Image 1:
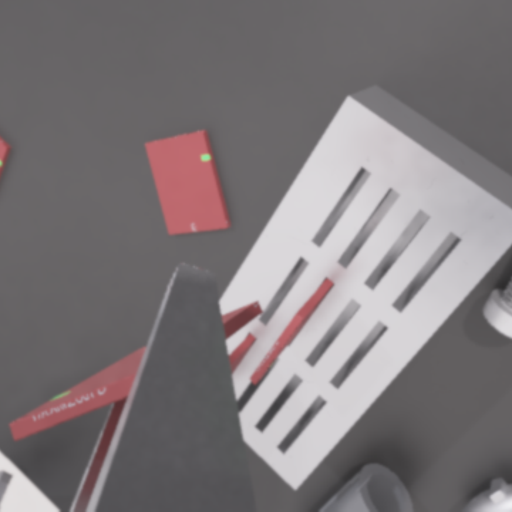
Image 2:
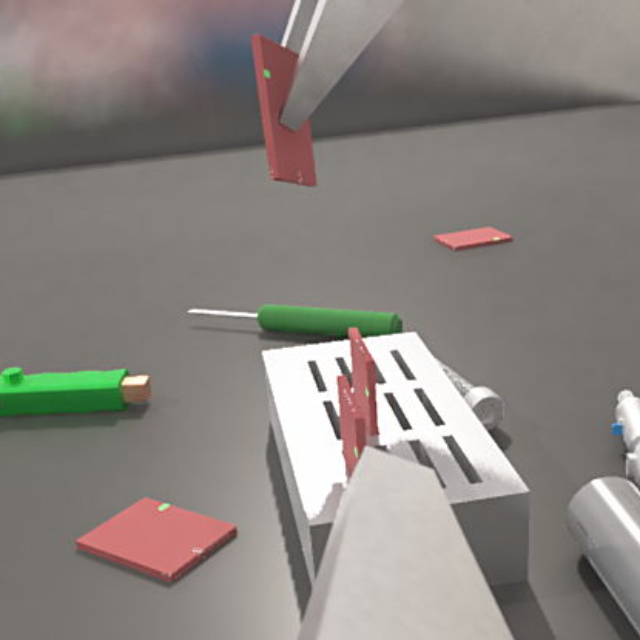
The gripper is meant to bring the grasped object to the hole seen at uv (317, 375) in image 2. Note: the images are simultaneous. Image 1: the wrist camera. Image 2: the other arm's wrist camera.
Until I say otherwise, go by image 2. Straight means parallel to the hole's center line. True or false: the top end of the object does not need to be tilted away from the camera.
True
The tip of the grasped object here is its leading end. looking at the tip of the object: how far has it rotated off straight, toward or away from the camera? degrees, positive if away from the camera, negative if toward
-17.7°
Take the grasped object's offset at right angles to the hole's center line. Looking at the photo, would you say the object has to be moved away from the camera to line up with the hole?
Yes
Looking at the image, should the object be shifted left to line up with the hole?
No
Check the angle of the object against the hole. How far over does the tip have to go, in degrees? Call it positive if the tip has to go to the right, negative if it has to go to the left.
-2.0°
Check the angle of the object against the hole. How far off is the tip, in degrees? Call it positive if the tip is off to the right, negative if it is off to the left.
+2.0°
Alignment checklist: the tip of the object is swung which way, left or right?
right
